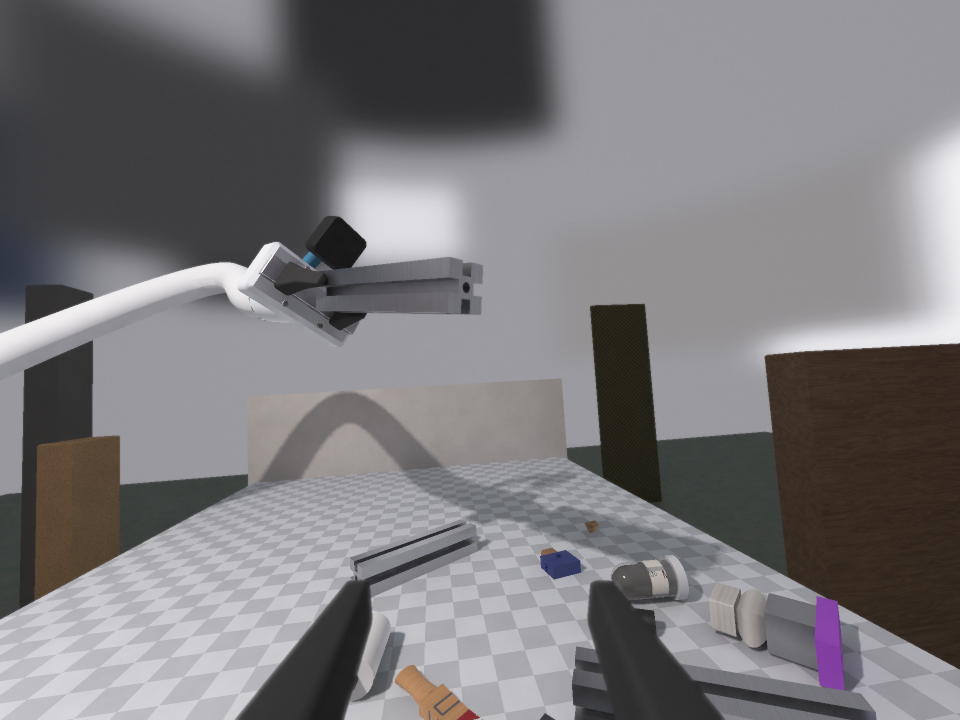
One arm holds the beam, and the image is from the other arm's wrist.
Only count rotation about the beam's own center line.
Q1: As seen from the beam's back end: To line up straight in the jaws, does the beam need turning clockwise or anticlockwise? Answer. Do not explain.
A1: Anticlockwise
